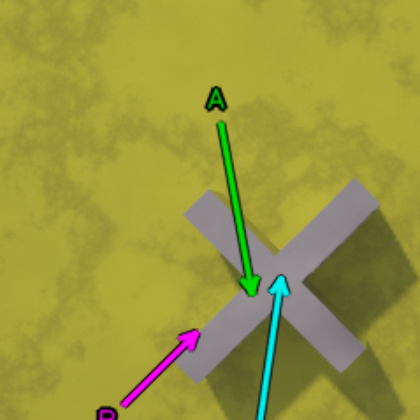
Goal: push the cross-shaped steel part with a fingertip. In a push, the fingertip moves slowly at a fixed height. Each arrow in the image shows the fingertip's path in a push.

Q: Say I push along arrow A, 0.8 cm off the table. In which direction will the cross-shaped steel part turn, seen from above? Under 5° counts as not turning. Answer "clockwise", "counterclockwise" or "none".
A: counterclockwise

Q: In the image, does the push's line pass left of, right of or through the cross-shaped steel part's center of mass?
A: Left of it

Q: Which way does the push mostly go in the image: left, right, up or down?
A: down

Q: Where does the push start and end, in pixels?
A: From [221, 124] to [252, 293]
